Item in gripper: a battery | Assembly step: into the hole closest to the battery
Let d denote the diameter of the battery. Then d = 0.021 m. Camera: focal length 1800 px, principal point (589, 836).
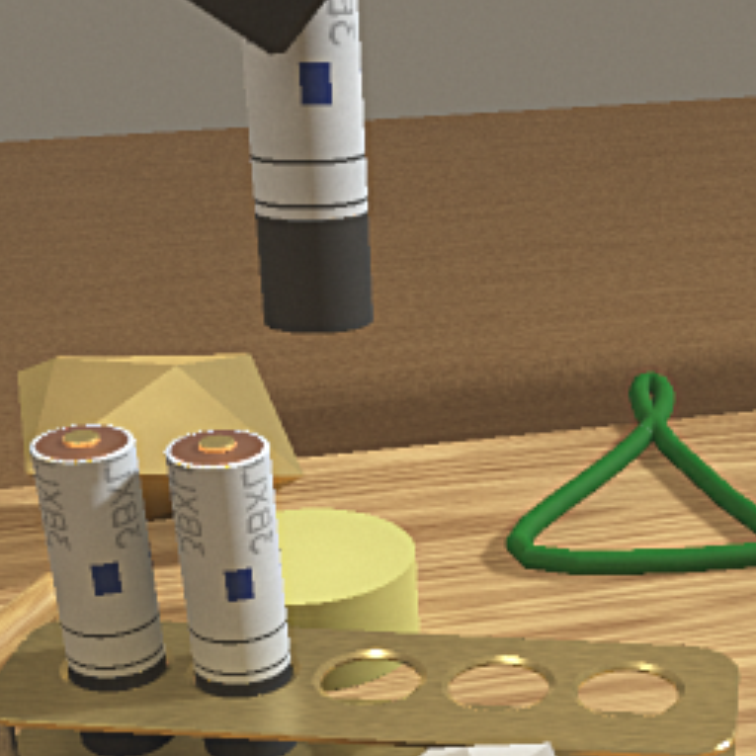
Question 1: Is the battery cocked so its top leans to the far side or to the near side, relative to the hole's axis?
Far side
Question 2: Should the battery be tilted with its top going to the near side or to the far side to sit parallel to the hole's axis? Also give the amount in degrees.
5 deg to the near side
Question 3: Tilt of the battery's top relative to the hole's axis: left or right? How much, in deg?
1 deg right
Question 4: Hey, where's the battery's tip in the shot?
(319, 322)
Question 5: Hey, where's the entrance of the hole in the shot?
(370, 676)
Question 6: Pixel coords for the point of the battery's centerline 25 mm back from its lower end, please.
(310, 186)
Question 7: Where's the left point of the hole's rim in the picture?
(320, 680)
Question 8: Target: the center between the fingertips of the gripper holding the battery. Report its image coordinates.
(324, 2)
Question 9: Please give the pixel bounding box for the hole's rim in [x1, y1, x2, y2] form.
[320, 653, 420, 701]
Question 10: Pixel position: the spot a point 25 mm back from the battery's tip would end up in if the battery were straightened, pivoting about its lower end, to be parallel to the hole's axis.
(308, 189)
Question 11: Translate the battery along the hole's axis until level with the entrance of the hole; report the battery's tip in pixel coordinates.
(348, 683)
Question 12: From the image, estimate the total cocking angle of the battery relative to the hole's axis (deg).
5
